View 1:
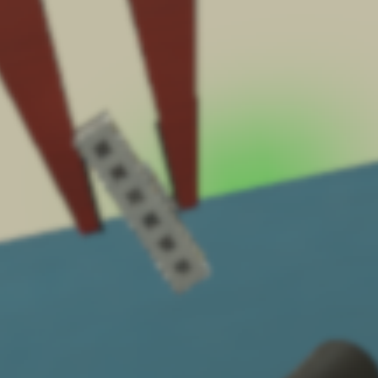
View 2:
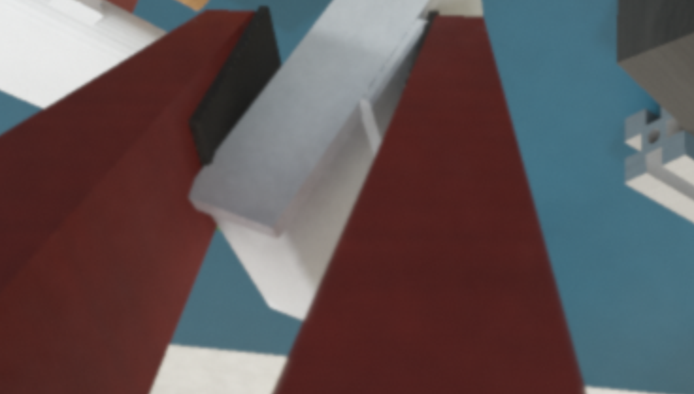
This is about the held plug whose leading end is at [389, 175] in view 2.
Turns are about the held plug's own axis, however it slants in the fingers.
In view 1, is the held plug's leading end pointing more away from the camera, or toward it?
Toward
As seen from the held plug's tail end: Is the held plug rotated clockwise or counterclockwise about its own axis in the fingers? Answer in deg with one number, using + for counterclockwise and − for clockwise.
-20
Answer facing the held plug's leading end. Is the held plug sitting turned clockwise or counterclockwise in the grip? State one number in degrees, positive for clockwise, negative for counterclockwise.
-20
